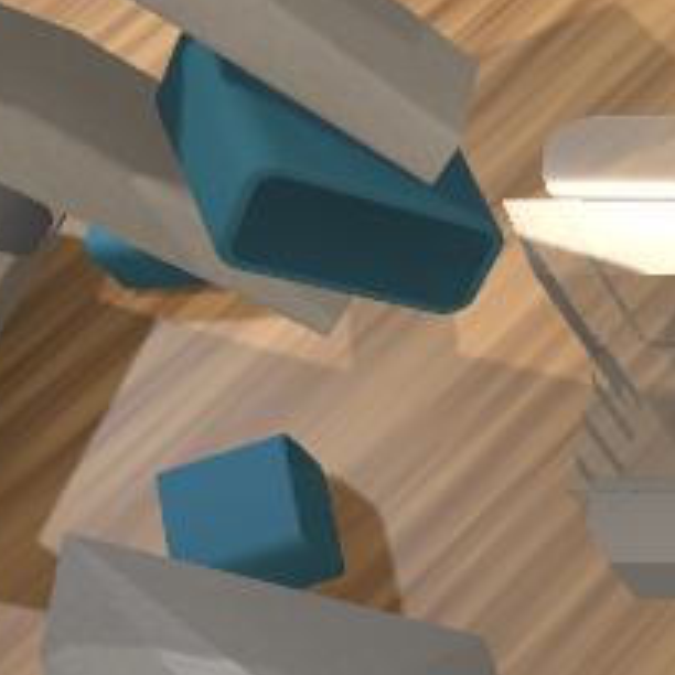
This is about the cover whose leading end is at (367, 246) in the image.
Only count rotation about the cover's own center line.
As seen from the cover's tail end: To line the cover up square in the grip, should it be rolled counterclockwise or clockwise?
Counterclockwise
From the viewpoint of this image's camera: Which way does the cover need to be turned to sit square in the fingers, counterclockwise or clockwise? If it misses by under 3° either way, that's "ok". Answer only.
Clockwise
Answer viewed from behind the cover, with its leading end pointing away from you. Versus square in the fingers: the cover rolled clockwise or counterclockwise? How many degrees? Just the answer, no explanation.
Clockwise, 6.8°
